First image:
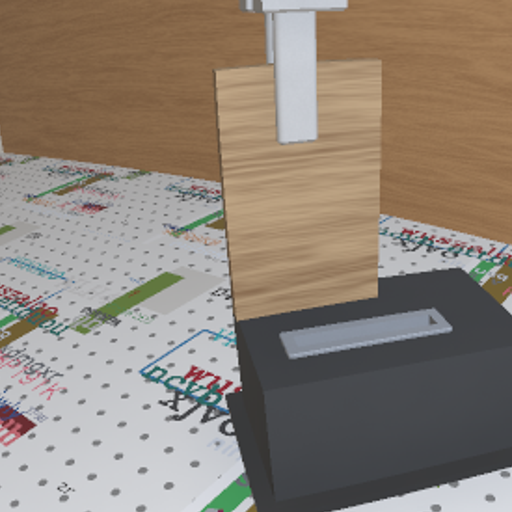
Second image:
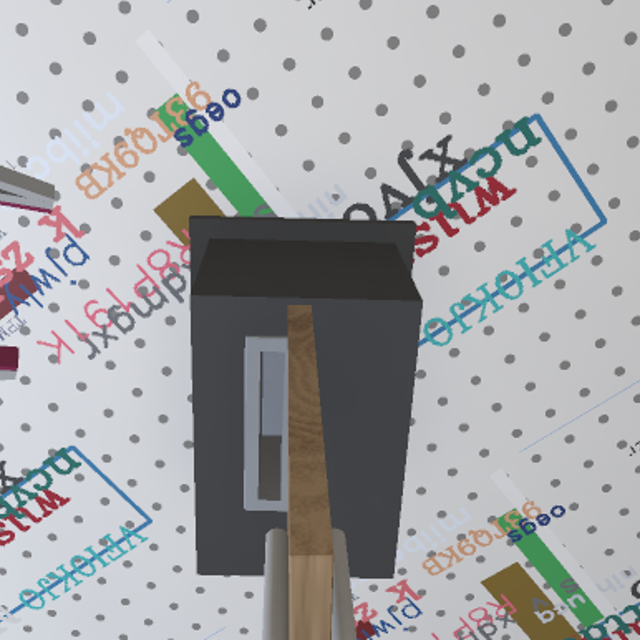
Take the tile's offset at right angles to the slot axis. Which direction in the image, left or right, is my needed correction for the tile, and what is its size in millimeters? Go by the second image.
Left, 8.6 mm

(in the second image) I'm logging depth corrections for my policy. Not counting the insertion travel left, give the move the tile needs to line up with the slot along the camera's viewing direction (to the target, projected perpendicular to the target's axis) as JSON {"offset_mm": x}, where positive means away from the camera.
{"offset_mm": 21.4}

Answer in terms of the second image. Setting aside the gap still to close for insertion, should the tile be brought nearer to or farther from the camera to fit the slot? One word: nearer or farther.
farther

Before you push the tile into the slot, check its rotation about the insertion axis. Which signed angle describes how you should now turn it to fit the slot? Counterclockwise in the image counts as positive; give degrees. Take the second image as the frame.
-2°
